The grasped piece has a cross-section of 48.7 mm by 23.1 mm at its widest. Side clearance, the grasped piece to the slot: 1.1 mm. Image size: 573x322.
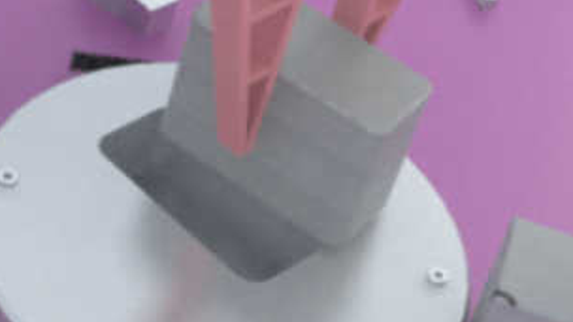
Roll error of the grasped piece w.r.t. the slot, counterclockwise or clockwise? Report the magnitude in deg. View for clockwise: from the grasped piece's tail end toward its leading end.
10° counterclockwise
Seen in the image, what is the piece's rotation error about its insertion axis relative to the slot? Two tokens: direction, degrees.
anticlockwise 10
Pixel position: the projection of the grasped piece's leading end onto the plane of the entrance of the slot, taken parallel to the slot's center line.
(270, 171)
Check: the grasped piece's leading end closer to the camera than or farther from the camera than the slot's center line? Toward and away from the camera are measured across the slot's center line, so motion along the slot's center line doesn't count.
Farther
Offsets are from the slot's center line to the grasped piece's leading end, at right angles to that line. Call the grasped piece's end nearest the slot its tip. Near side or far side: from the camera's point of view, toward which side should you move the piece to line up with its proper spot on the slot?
Near side
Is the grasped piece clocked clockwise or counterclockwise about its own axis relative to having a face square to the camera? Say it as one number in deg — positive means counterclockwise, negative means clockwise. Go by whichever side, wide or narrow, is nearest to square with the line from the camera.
-21
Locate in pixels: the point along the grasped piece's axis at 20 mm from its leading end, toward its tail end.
(294, 100)
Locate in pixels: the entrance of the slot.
(210, 191)
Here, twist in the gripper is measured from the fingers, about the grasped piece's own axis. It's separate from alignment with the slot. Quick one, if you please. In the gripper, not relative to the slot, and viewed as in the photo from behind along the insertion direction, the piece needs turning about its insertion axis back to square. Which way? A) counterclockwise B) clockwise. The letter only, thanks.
B
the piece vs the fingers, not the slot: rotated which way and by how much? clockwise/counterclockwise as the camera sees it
counterclockwise, 10°
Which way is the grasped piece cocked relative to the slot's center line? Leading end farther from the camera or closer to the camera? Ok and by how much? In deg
1° farther
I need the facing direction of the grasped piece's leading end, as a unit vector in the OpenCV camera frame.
[-0.14, 0.73, 0.67]
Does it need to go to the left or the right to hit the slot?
left
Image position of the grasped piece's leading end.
(271, 165)
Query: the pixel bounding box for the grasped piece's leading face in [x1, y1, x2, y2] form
[157, 86, 388, 250]
